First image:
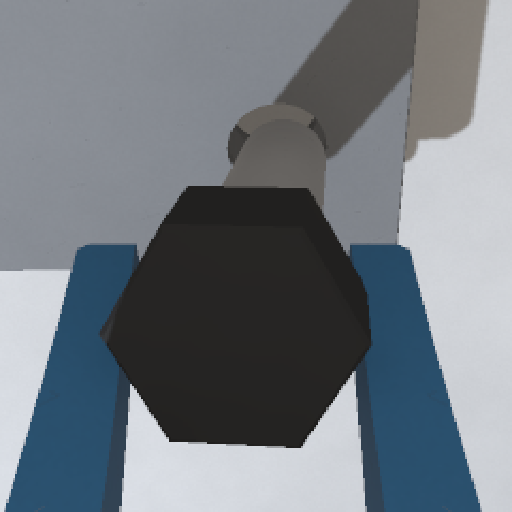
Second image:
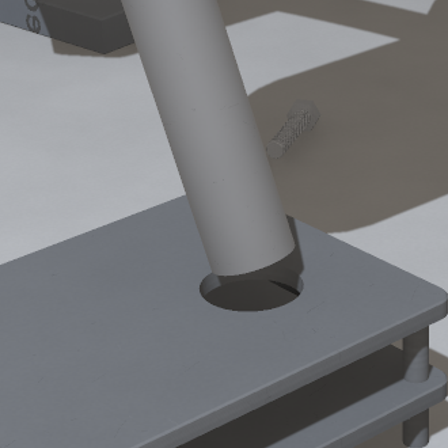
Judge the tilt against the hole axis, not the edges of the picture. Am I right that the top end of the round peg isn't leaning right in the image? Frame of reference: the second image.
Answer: Yes
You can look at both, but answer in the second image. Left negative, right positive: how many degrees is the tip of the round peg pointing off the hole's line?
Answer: 15°
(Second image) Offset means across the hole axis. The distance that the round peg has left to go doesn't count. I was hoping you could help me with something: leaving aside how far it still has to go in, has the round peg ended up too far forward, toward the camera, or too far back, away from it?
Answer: back
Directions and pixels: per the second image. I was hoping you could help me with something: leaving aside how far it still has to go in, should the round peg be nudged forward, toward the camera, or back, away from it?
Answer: forward
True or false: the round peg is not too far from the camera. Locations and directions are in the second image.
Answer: False
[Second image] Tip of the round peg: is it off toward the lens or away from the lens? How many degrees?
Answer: Toward the lens, 9°
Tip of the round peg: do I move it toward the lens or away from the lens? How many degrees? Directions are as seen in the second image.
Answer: Away from the lens, 9°
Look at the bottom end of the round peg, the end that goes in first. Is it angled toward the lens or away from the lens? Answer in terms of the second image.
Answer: toward
